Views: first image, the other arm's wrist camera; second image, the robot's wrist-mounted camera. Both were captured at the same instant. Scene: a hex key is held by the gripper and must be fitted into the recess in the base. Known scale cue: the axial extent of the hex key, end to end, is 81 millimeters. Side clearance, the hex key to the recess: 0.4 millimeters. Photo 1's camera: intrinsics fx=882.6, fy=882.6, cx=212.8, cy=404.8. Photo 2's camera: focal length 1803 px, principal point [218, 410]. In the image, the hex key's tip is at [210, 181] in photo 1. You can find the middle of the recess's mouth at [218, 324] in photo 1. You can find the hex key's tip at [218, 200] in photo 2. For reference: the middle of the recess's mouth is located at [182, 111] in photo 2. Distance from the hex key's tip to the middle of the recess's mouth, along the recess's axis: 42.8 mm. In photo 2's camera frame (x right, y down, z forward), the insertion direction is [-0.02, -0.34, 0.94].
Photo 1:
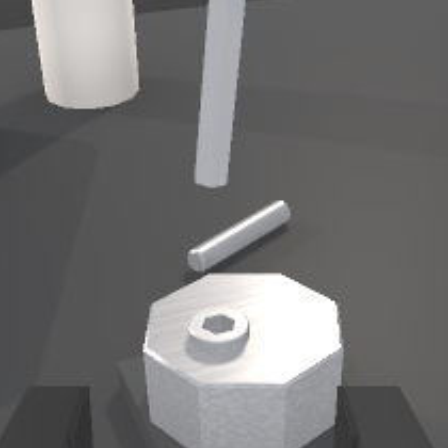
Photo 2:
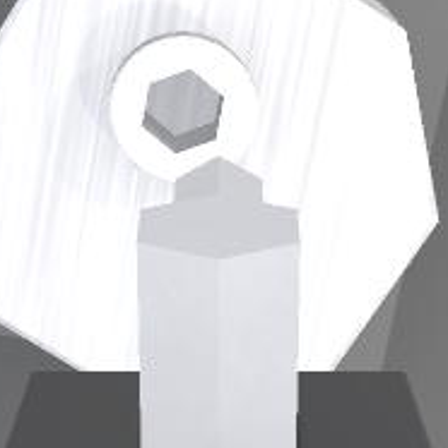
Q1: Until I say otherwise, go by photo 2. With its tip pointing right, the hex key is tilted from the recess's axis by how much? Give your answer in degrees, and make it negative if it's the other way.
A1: 1
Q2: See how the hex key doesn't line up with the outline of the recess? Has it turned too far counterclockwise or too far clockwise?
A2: counterclockwise
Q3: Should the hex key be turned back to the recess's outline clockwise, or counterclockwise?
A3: clockwise
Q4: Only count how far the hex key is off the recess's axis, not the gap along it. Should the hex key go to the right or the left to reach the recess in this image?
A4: The left
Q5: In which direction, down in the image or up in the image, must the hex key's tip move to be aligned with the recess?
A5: Up
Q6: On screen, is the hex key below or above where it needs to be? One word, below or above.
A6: below
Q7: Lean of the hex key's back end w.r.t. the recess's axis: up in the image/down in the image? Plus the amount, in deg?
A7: 7° down
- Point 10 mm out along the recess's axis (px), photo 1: [217, 294]
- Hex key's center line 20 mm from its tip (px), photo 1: [217, 104]
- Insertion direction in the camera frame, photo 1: [0.03, 0.76, 0.65]
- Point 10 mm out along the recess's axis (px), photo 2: [183, 127]
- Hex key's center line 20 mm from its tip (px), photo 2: [218, 281]
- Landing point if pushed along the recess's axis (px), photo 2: [210, 117]
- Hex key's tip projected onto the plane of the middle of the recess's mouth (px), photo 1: [215, 317]
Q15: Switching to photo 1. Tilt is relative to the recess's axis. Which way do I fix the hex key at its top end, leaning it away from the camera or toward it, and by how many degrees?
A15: Toward the camera, 2°
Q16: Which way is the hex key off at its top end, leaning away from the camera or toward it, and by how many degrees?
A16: Away from the camera, 2°
